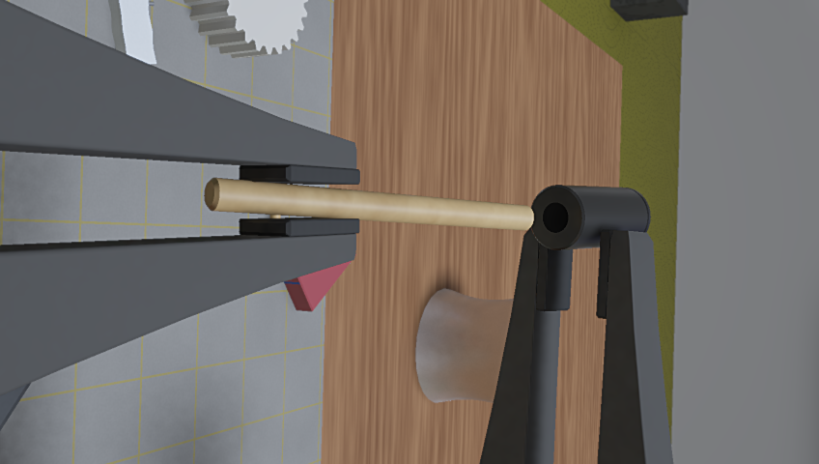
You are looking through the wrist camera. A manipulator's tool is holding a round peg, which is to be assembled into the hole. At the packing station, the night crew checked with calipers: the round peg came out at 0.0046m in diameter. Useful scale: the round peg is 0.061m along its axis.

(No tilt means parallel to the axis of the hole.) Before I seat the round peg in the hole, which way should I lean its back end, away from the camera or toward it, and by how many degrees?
Toward the camera, by 9 degrees.

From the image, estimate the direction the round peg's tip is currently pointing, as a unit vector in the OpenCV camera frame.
[0.80, 0.04, 0.60]

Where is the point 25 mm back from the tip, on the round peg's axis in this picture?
(417, 209)

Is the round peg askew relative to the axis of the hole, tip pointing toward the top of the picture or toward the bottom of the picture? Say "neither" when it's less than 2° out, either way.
Down

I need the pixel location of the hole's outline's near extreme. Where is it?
(568, 217)

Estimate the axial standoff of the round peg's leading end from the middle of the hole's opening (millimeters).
9.6 mm

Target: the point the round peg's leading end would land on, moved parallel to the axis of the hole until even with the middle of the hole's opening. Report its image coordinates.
(556, 217)

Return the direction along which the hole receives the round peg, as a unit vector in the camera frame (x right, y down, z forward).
[0.70, -0.02, 0.72]

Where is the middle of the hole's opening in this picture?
(555, 217)

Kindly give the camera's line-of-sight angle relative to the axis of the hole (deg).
34°

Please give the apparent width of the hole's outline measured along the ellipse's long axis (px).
30 px

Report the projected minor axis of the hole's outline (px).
26 px

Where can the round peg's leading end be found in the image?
(526, 218)
